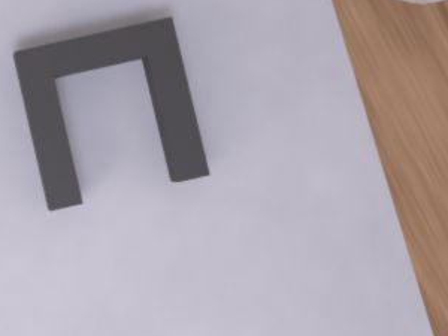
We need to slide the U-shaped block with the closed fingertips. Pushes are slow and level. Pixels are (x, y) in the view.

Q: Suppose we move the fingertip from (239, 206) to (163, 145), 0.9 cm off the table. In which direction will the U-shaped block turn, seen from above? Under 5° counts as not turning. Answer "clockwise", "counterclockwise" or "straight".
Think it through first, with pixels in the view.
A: In the view, it goes mostly left.
The center of mass is at (106, 99).
The push's line passes through the center of mass.
Pushing left, through the center of mass, slides it with almost no turn.
Answer: straight
